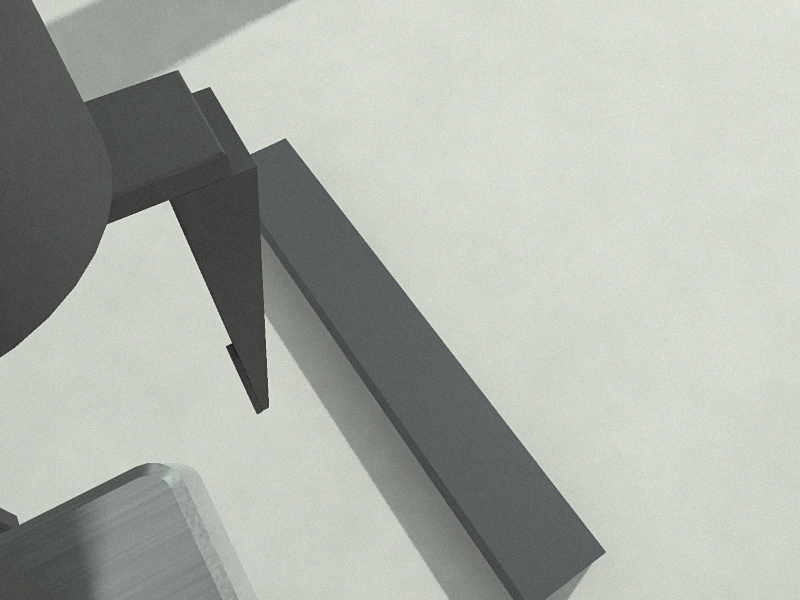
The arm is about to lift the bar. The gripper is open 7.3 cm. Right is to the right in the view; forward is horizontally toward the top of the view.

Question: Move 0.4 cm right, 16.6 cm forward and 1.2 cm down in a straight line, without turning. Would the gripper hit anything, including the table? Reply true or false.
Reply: false
